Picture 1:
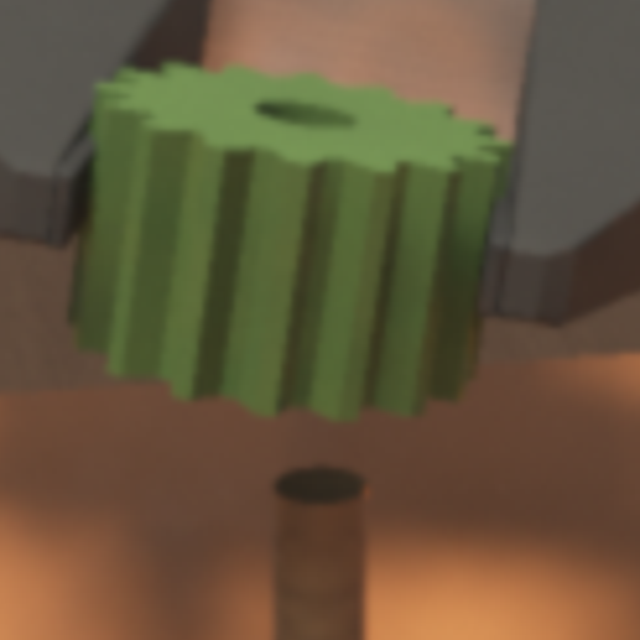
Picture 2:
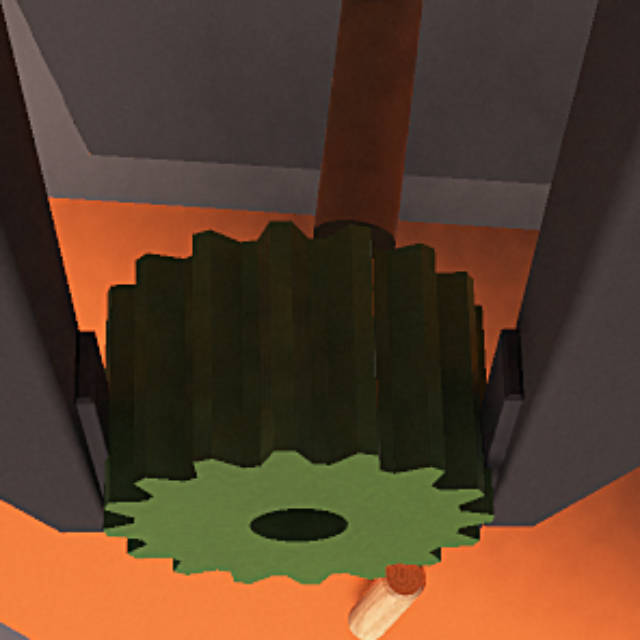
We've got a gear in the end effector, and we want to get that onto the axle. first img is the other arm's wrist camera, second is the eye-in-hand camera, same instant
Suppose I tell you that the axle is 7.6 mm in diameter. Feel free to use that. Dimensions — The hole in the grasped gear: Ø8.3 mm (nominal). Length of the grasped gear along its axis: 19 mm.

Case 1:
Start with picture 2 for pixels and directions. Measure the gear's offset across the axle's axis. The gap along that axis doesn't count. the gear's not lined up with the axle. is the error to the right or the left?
to the left
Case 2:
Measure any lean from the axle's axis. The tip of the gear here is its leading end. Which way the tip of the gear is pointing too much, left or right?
It points too much to the left.
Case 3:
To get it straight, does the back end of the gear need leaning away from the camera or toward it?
Away from the camera
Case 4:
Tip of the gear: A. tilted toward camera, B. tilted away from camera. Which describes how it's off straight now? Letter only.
B
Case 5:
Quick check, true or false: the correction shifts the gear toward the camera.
False
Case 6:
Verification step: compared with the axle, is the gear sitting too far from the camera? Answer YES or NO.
NO
